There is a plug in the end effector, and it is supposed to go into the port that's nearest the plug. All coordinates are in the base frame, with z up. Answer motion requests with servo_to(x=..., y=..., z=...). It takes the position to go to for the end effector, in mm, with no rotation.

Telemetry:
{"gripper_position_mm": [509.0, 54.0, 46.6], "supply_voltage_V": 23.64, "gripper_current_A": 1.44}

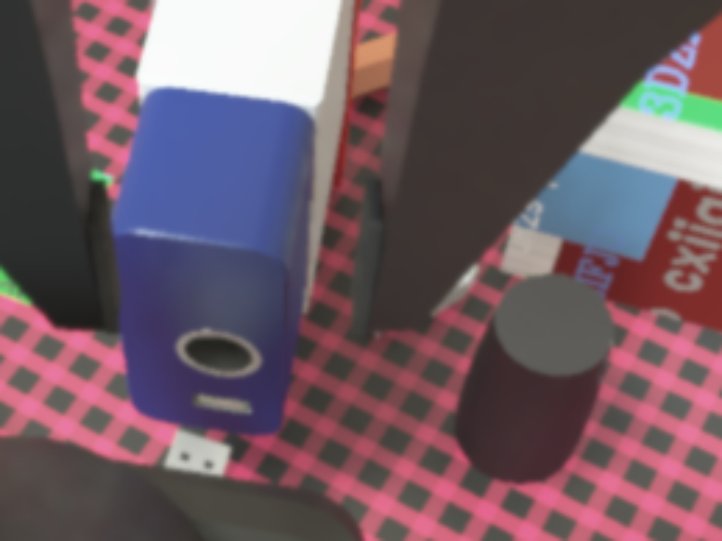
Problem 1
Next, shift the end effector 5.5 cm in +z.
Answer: servo_to(x=509.0, y=54.0, z=101.6)
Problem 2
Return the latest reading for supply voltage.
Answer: 23.64 V
